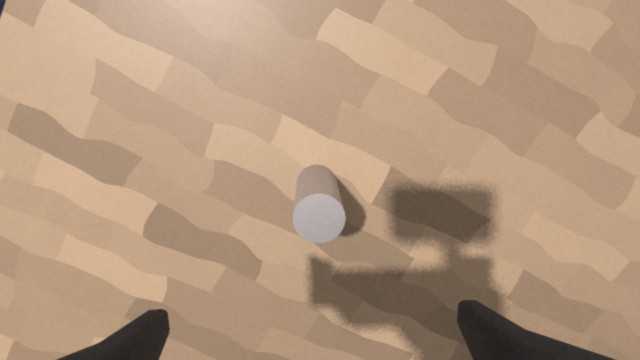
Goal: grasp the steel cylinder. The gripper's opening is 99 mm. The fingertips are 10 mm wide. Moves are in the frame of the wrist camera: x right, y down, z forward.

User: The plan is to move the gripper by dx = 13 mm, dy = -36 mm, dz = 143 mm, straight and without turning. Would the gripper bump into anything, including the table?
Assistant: No.

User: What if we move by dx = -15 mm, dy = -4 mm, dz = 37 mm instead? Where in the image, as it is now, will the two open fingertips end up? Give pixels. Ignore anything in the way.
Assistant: (167, 281) and (394, 274)

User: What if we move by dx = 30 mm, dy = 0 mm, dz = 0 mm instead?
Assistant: (258, 321) and (545, 312)
